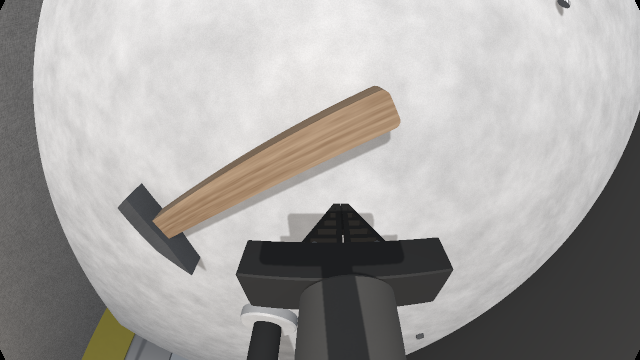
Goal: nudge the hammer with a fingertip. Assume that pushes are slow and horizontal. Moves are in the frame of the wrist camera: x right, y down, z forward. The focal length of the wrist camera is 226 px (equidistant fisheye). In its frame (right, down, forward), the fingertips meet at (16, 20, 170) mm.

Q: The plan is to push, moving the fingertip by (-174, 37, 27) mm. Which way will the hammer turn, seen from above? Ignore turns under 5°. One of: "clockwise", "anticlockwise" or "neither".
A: neither
